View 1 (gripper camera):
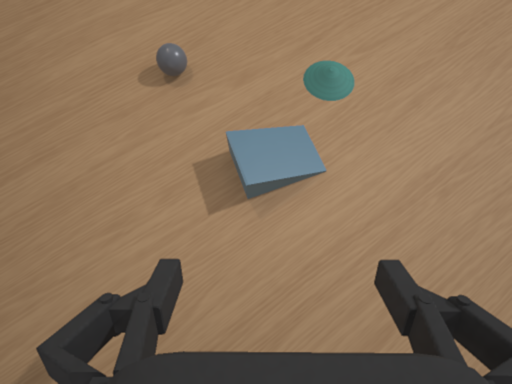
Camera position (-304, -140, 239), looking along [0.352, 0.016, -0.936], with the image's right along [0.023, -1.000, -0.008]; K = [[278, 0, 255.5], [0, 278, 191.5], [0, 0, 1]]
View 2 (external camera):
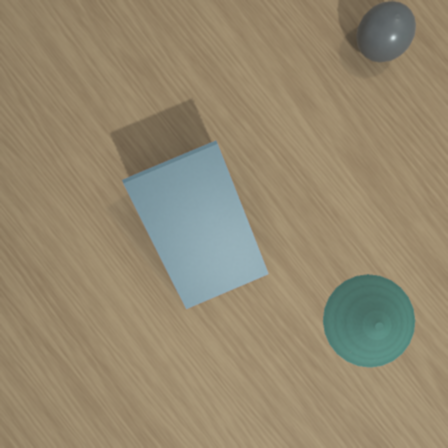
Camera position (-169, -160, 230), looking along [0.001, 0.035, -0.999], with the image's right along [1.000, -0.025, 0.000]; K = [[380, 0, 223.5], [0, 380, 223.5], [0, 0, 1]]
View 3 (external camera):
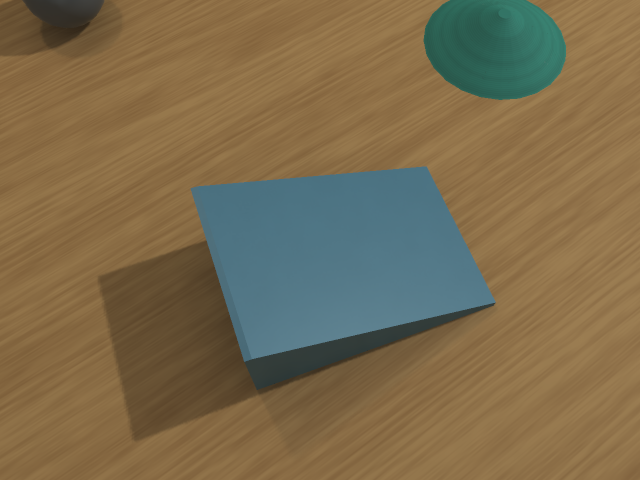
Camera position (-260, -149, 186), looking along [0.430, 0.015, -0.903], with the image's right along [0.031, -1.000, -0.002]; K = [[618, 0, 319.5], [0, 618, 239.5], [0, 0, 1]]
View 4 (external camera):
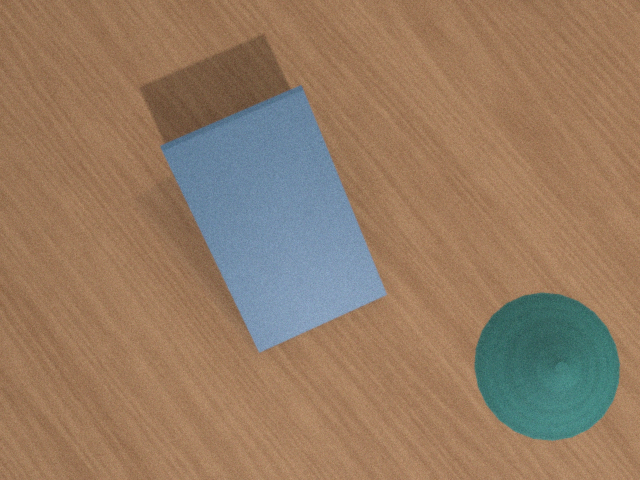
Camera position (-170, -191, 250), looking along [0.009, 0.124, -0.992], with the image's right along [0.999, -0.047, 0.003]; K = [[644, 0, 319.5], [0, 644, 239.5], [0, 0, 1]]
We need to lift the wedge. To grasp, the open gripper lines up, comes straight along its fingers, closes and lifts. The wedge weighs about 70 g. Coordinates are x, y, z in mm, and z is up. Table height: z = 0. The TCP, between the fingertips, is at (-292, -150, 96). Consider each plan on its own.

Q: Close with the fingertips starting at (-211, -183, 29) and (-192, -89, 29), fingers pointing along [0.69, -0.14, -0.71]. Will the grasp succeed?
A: No

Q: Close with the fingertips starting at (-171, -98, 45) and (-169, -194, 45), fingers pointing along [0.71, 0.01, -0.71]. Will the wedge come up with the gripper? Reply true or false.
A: false

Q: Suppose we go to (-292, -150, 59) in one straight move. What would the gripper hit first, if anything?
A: Nothing
